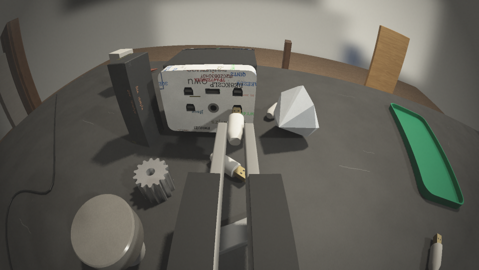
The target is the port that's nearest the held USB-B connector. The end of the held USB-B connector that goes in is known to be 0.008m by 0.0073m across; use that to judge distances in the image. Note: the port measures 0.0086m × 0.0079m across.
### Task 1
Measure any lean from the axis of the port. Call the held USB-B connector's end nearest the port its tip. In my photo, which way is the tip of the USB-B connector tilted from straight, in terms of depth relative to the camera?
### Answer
Toward the camera
